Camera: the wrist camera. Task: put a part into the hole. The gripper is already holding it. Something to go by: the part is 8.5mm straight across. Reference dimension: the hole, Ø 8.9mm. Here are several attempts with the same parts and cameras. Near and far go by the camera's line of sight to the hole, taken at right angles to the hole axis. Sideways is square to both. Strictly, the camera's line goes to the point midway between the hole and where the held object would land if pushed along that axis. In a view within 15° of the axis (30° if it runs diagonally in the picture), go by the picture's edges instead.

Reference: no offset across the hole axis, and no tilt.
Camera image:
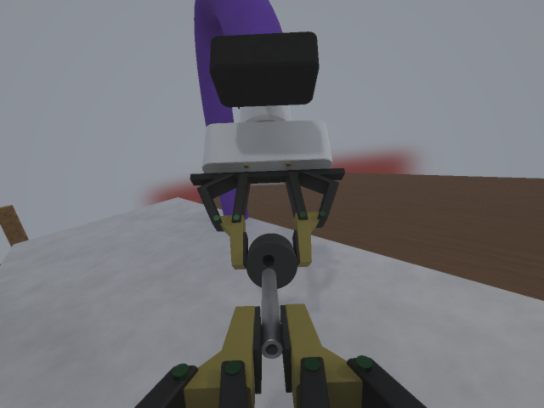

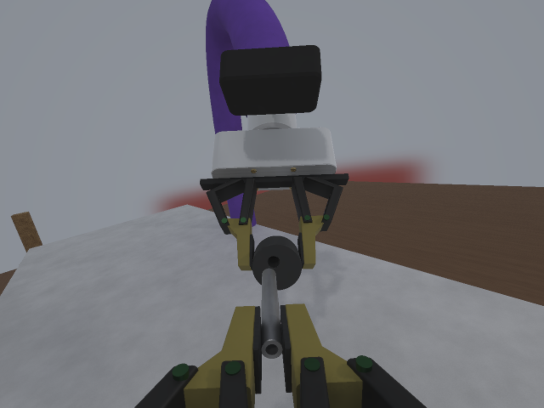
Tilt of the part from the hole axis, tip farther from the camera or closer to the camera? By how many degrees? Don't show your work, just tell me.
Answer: Closer, 2°
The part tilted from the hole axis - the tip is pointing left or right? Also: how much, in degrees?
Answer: Left, 2°
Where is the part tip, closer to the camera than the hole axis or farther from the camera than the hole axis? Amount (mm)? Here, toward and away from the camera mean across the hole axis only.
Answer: Closer, 2.3 mm
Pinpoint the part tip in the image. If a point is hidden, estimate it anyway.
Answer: (268, 274)

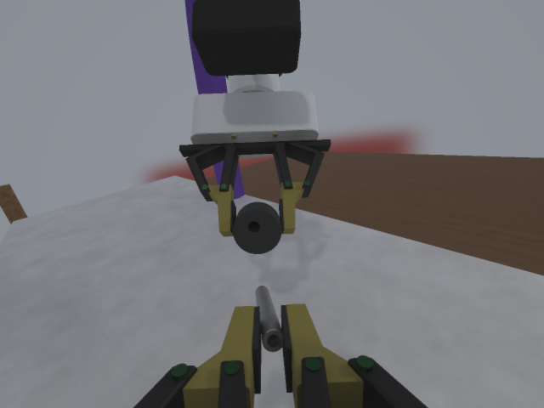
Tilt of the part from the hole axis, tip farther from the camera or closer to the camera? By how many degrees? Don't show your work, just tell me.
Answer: Farther, 18°
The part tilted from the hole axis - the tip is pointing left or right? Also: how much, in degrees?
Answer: Left, 3°
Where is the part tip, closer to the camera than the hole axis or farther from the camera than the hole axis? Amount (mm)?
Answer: Farther, 28.3 mm
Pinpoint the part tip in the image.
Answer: (262, 292)

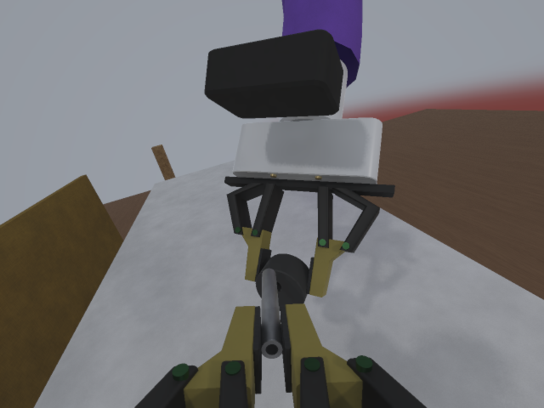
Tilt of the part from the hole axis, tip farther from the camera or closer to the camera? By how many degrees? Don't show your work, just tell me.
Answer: Farther, 23°
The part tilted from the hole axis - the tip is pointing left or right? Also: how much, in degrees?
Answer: Left, 16°
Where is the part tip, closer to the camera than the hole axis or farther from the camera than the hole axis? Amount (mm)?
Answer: Closer, 16.9 mm
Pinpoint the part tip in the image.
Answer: (268, 274)
